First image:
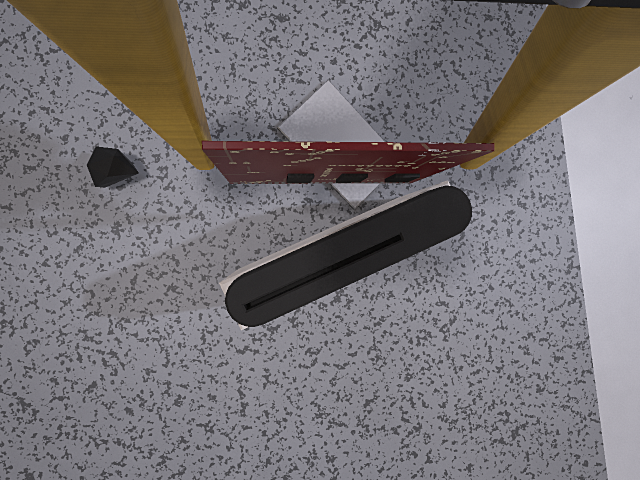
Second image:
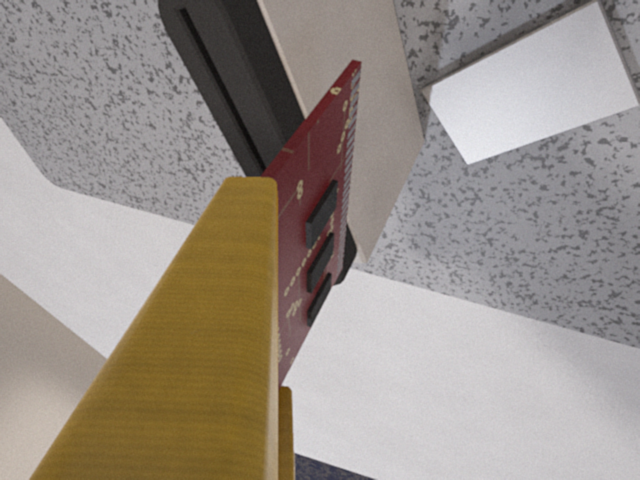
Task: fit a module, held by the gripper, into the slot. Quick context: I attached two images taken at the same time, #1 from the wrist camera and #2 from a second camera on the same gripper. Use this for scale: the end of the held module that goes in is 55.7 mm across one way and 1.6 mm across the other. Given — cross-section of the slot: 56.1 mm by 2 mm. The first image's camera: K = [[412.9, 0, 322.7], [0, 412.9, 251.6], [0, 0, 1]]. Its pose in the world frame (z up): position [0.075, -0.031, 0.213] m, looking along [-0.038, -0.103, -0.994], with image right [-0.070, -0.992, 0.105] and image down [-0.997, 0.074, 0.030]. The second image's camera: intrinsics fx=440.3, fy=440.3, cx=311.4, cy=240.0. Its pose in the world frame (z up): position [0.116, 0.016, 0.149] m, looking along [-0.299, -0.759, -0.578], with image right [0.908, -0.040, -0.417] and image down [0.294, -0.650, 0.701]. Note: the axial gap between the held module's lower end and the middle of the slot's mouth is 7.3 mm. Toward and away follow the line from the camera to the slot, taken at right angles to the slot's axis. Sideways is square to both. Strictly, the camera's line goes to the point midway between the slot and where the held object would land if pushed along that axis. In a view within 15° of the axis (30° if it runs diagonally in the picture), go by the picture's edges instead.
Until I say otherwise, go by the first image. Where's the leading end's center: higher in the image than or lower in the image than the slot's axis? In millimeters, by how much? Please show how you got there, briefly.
Leading end at (323, 181), slot at (324, 271)
Gap along the axis ≈ 7.3 mm
Pushed straight in, it lands at (320, 184)
Its miss has a component of 87.5 px up in the image
Scale that way ≈ 3.08 px/mm
Offset = 87.5 / 3.08 = 28.4 mm
Answer: 28.4 mm higher
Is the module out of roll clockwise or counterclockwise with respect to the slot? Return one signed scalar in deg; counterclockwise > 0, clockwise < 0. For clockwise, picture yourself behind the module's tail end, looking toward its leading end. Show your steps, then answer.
Across its leading end, its midline runs from (233, 181) to (408, 180)
Matched to the slot, that would run from (241, 216) to (401, 146)
So it's rolled about 23° clockwise
Answer: -23
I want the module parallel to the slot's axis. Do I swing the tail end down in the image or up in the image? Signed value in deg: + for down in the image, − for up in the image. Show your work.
Leading end at (323, 181)
30 mm back along its center line: (338, 164)
If it were straight, that would be at (336, 163)
The difference has a component of 0.9 px down in the image
At about 4.3 px/mm, that's 0.9 / 4.3 = 0.2 mm
Its tail end leans asin(0.2 / 30) = 0° that way
Answer: 0
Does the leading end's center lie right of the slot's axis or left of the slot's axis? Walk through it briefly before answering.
Leading end at (323, 181), slot at (324, 271)
Gap along the axis ≈ 7.3 mm
Pushed straight in, it lands at (320, 184)
Its miss has a component of 3.7 px left
Scale that way ≈ 3.06 px/mm
Offset = 3.7 / 3.06 = 1.2 mm
Answer: left
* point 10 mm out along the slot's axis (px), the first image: (328, 274)
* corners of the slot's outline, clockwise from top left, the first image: (245, 304), (398, 234), (401, 240), (247, 310)
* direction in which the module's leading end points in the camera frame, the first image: [-0.12, -0.04, 0.99]
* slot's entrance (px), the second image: (244, 134)
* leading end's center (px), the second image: (346, 188)
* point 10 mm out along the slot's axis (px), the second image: (221, 159)
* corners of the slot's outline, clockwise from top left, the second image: (178, 13), (185, 10), (292, 221), (286, 221)
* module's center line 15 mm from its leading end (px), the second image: (315, 240)
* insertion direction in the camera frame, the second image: [0.42, -0.70, 0.58]
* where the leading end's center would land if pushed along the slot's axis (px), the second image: (359, 166)
